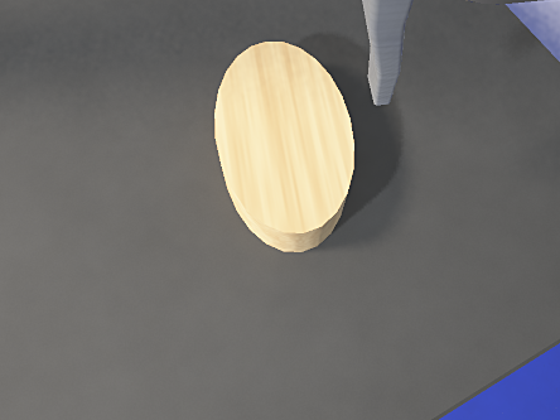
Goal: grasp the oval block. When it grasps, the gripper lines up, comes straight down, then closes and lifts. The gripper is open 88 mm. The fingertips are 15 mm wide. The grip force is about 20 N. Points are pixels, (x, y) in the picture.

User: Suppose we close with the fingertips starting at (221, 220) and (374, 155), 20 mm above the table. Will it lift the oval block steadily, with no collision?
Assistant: Yes
